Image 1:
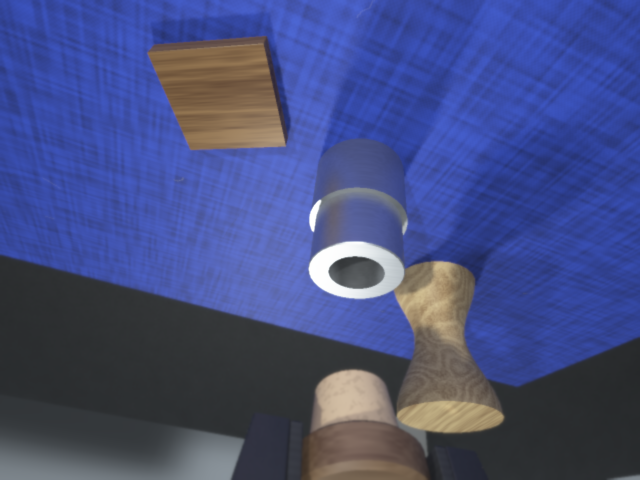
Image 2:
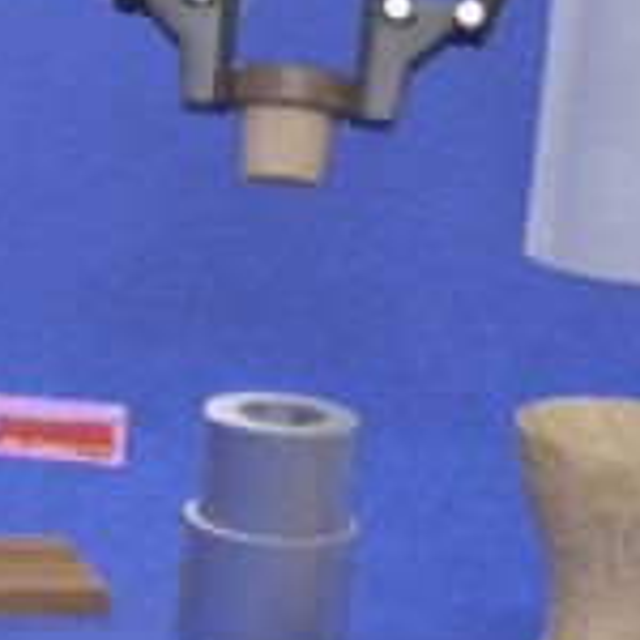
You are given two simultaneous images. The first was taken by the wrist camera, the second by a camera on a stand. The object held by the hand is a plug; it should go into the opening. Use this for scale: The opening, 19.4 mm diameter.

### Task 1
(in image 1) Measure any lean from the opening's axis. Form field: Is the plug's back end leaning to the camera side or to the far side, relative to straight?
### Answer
The back end leans 18° to the camera side.
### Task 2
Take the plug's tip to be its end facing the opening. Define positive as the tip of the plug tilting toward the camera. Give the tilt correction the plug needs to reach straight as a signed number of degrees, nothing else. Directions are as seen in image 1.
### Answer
18
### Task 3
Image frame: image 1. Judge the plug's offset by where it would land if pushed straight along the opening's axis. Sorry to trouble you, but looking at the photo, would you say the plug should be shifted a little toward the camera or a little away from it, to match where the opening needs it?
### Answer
away
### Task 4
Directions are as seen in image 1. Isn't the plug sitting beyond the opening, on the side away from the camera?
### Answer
No
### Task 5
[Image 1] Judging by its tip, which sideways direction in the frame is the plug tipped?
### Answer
Left
